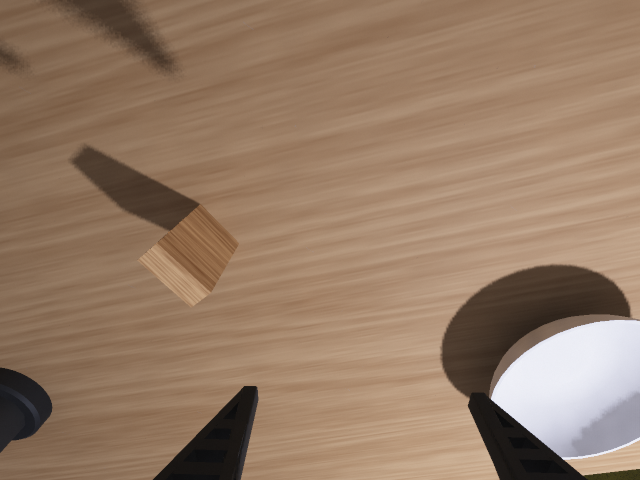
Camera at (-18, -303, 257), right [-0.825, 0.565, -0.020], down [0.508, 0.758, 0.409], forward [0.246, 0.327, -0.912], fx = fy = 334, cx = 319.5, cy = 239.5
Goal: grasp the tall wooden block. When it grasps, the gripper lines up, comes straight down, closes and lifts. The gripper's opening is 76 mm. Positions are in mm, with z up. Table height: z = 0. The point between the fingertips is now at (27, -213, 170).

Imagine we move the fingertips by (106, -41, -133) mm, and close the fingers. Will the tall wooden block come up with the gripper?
No

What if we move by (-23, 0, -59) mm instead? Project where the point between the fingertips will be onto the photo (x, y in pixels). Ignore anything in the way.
(391, 280)
